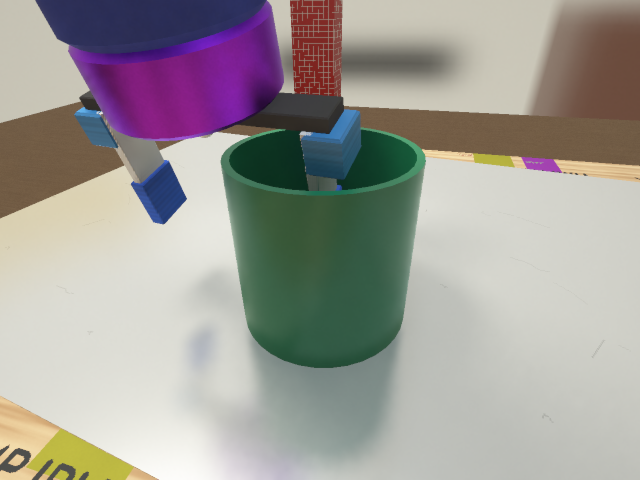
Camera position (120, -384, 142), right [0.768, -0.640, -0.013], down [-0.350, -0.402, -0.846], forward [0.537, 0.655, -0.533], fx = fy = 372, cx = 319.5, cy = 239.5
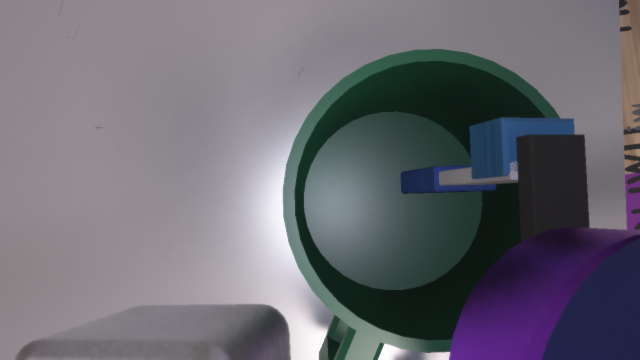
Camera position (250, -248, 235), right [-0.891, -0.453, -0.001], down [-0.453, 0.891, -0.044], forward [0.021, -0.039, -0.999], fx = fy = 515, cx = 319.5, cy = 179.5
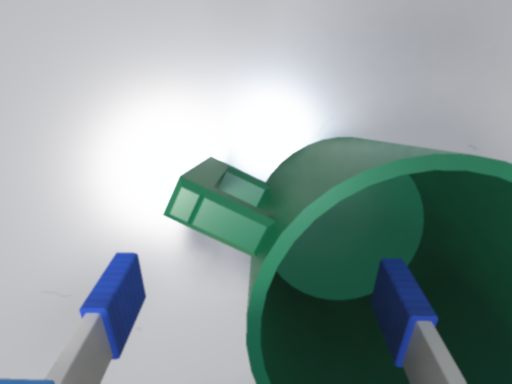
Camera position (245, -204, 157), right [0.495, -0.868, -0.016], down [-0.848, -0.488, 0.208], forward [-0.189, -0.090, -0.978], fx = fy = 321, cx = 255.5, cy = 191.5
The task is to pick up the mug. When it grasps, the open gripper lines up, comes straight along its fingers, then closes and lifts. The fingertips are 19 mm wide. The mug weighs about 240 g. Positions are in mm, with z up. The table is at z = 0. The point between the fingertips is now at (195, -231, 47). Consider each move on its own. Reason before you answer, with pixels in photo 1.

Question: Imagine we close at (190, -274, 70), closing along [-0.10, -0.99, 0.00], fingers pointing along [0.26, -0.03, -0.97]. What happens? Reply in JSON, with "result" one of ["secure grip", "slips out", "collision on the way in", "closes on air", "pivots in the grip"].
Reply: Open fingertips: (235, 183) and (345, 273)
Their height above the table: 70 mm
Way in: a finger hits the mug at (229, 148).
Answer: {"result": "collision on the way in"}

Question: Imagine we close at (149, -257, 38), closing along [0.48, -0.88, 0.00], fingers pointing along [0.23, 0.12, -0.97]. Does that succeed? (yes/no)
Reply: Open fingertips: (101, 281) and (272, 330)
Their height above the table: 38 mm
Way in: clear.
Between the pads: nothing. They close 8 mm to the side of it.
Answer: no

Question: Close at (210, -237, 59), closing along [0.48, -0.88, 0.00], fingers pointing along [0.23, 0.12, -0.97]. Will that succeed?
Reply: Open fingertips: (201, 187) and (353, 212)
Their height above the table: 59 mm
Way in: clear.
The fingers overlap it by 31 mm from their tips.
Width at the pads: 5 mm
Once gripped, the pads press on it about 10° from head-on.
Weight: about 240 g
Center of mass: (315, 245)
The pads can hold that.
Answer: Yes.

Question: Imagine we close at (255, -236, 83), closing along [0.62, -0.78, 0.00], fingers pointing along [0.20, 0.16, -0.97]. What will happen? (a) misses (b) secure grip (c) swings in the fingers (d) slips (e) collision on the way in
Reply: Open fingertips: (261, 131) and (419, 138)
Their height above the table: 83 mm
Way in: clear.
The fingers overlap it by 8 mm from their tips.
They meet a corner or a slope.
That's too steep for friction to hold.
Answer: d

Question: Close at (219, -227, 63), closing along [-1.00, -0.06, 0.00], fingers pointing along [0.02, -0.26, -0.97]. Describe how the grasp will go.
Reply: Open fingertips: (201, 207) and (332, 160)
Their height above the table: 63 mm
Way in: clear.
The fingers overlap it by 25 mm from their tips.
Width at the pads: 66 mm
Once gripped, the pads press on it head-on.
Weight: about 240 g
Center of mass: (315, 245)
The pads can hold that.
Answer: It's held firmly, and lifts cleanly.

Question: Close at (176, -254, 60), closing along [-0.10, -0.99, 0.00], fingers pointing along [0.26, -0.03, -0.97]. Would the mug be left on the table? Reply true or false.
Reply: Open fingertips: (195, 197) and (275, 285)
Their height above the table: 60 mm
Way in: clear.
The fingers overlap it by 26 mm from their tips.
They meet a corner or a slope.
That's too steep for friction to hold.
Answer: true
